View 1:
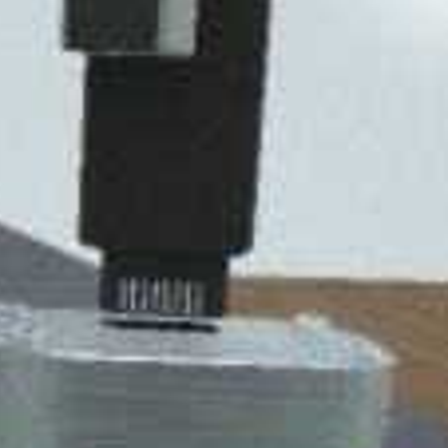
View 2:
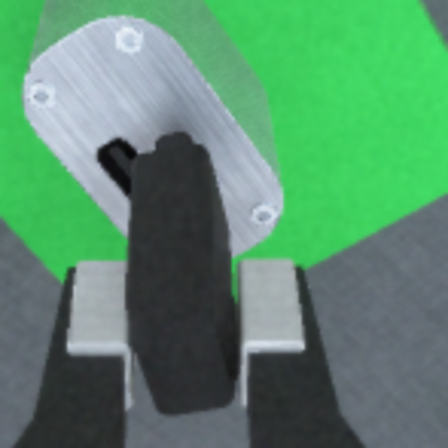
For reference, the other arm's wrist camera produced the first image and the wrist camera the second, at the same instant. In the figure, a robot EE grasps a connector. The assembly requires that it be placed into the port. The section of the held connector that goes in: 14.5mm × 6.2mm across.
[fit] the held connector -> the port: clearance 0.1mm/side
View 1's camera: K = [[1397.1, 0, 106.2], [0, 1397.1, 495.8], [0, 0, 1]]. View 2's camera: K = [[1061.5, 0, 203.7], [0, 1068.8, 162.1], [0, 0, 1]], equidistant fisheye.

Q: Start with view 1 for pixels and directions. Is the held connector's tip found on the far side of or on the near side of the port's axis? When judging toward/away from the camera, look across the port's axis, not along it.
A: Near side
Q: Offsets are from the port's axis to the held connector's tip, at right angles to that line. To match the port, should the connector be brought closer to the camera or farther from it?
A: Farther
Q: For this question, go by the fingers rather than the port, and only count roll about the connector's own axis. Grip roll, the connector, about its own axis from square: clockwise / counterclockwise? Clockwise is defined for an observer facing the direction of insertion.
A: Counterclockwise
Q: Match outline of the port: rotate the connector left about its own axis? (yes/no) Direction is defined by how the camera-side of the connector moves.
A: No
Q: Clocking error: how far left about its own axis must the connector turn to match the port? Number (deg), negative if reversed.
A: -21
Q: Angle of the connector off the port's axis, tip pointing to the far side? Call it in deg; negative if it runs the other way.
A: -1
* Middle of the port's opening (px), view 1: (159, 325)
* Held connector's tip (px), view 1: (162, 312)
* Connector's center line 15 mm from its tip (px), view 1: (170, 179)
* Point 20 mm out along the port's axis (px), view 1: (175, 157)
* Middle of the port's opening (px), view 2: (132, 175)
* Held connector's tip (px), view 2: (181, 169)
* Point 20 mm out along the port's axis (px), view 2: (128, 247)
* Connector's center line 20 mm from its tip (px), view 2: (182, 247)
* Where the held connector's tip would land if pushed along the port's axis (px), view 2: (181, 159)
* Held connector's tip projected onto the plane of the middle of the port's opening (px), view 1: (160, 338)
